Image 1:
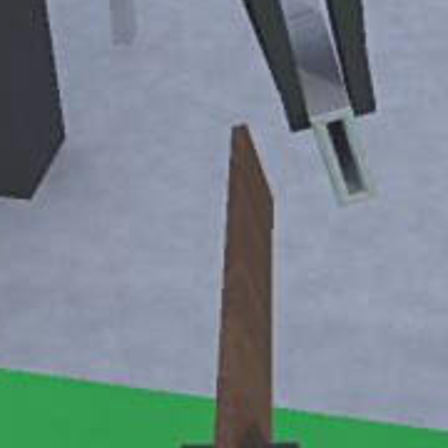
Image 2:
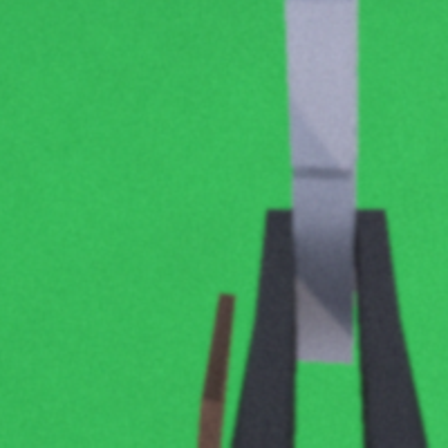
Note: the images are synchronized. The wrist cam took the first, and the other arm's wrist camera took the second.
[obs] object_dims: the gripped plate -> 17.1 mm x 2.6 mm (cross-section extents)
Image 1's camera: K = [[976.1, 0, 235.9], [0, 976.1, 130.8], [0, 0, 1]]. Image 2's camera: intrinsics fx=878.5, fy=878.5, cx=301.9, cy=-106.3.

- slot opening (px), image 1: [345, 160]
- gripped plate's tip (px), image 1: [252, 162]
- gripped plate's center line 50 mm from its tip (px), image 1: [245, 418]
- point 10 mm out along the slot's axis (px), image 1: [356, 199]
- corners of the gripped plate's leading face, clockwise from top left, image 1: [231, 125], [246, 122], [273, 196], [259, 199]
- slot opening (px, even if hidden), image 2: [329, 296]
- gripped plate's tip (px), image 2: [219, 343]
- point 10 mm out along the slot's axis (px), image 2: [330, 345]
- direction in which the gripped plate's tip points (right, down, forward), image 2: [0.10, -0.91, -0.40]
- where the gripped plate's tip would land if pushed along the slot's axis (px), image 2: [218, 334]
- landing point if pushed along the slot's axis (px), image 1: [251, 155]
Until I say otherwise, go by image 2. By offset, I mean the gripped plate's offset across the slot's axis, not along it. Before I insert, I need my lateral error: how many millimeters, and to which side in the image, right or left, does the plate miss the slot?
16 mm, left
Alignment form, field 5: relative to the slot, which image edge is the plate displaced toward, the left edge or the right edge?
Left edge
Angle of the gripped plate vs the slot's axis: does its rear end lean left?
yes
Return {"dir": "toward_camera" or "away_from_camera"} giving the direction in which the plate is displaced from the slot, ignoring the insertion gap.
{"dir": "toward_camera"}
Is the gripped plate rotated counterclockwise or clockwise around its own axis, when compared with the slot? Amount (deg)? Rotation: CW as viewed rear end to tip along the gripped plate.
clockwise, 1.4°
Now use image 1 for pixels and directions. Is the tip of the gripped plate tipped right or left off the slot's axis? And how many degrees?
right, 7.2°
